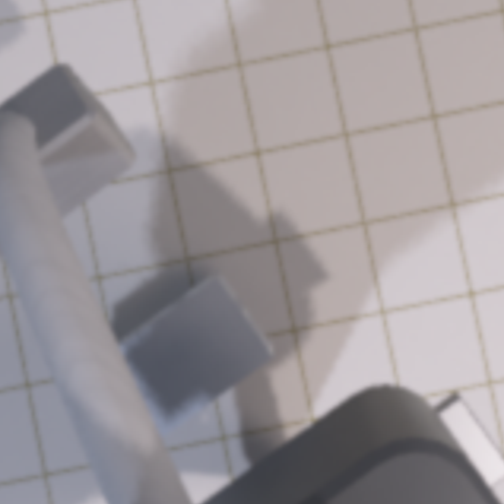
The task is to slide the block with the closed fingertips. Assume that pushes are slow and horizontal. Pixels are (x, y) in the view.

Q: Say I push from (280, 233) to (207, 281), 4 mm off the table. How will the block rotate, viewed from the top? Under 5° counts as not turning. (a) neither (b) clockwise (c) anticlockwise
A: c
